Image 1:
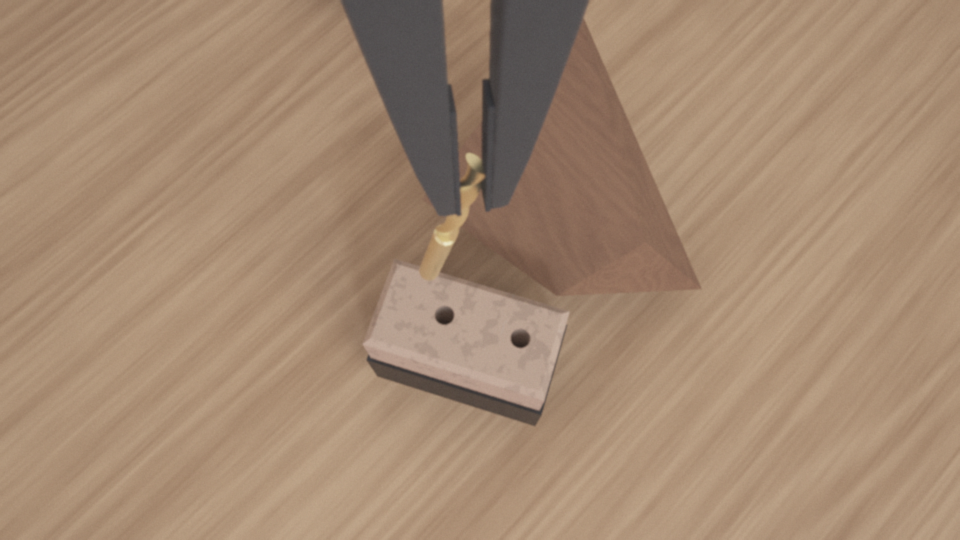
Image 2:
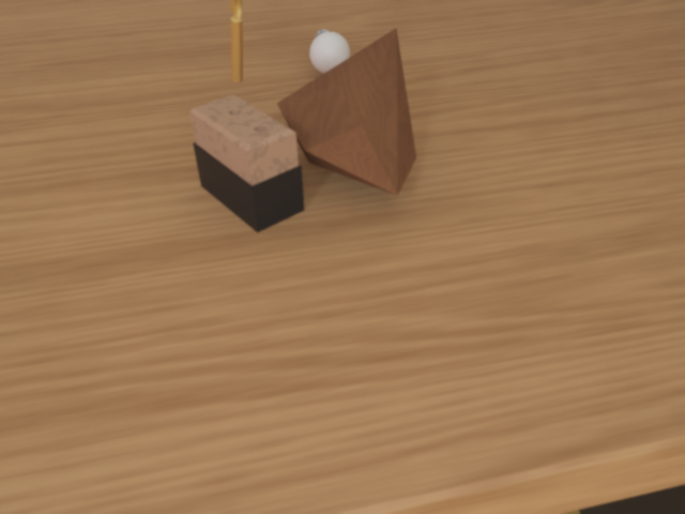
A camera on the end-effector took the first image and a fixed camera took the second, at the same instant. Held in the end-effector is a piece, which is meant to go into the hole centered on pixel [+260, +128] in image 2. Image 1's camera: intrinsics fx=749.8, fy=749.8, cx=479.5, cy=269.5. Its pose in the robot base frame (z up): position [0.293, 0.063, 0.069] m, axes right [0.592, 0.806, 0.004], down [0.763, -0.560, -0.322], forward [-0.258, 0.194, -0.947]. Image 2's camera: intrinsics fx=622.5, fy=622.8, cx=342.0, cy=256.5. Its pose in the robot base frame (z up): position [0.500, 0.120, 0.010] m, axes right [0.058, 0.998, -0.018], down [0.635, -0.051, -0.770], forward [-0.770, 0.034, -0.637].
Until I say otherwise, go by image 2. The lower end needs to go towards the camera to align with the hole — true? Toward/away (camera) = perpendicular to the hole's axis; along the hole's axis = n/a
Yes
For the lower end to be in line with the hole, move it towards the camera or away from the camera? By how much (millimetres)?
Towards, 25.5 mm
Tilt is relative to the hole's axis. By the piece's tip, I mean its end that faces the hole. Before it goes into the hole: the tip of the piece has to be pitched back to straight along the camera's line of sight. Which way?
Toward the lens
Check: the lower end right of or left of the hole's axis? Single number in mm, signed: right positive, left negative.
-7.1
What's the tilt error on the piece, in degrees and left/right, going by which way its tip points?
6.0° left
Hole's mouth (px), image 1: (520, 338)
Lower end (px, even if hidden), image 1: (428, 271)
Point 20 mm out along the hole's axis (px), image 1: (525, 317)
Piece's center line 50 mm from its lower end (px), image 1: (462, 195)
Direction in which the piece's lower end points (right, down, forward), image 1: [-0.19, 0.27, 0.94]
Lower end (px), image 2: (237, 80)
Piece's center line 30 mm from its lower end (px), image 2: (236, 14)
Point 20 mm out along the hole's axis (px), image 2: (255, 83)
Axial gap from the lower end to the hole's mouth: 10.8 mm
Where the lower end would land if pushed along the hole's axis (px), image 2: (240, 103)
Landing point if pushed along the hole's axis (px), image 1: (431, 285)
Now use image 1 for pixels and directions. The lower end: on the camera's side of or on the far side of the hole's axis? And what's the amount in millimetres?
Far side, 14.1 mm
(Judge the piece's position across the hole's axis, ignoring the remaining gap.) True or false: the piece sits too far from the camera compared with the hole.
True
